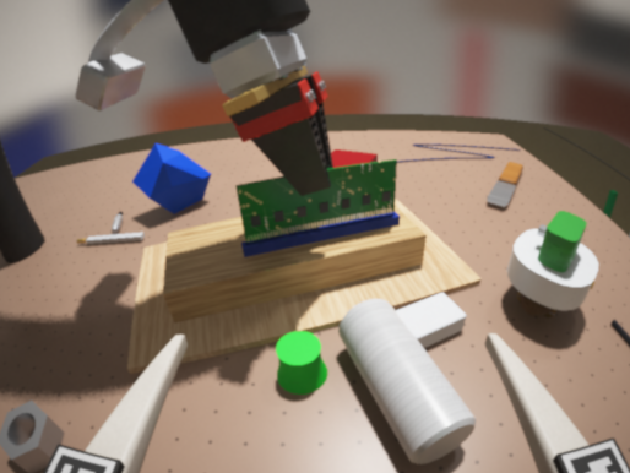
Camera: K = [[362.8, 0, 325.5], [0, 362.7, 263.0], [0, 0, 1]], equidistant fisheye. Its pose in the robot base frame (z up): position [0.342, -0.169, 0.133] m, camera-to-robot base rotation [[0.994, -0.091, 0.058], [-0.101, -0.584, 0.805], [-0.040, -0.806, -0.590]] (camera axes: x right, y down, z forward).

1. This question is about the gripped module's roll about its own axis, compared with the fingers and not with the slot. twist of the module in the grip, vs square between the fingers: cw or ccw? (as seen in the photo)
ccw
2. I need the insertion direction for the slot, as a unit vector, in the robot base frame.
[0.00, 0.00, -1.00]
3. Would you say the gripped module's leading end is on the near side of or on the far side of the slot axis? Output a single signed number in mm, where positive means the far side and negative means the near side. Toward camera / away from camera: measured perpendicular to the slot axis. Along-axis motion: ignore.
0.3
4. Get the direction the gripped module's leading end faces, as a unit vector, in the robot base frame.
[0.00, 0.00, -1.00]
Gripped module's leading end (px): (323,225)
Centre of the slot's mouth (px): (323,227)
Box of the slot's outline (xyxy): [248, 213, 393, 244]
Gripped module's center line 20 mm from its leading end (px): (321,196)
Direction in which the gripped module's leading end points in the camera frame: [0.04, 0.81, 0.59]
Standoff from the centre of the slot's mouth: 1.5 mm
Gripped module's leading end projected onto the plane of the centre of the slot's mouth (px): (323,227)
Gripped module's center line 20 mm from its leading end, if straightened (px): (322,196)
